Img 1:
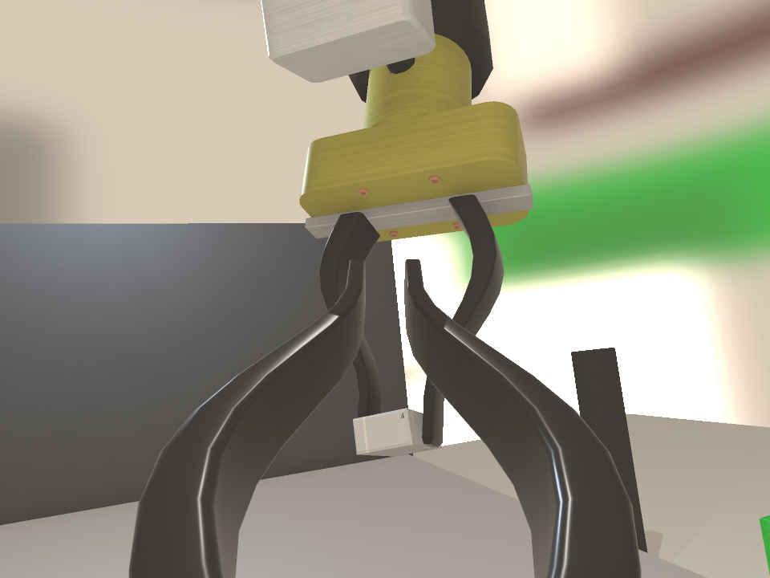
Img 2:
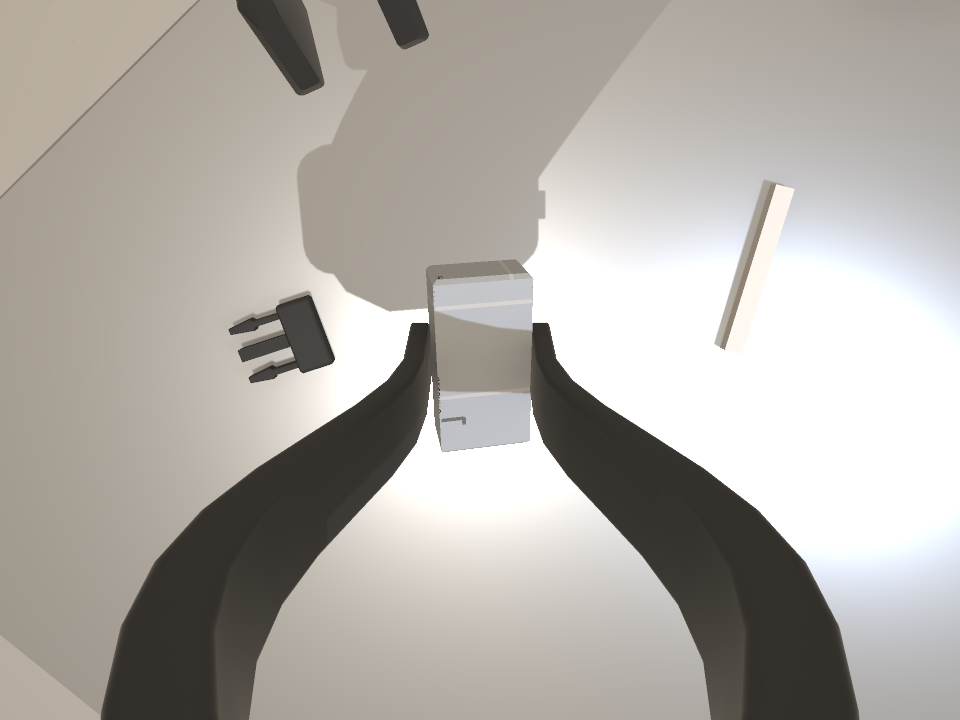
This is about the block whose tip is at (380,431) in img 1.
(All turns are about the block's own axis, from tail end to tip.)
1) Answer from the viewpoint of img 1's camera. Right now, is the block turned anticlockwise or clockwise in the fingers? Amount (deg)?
Anticlockwise, 11 degrees
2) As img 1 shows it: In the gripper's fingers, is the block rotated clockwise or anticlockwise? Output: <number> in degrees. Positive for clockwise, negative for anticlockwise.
-11
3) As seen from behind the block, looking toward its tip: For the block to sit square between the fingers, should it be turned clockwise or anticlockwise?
Anticlockwise
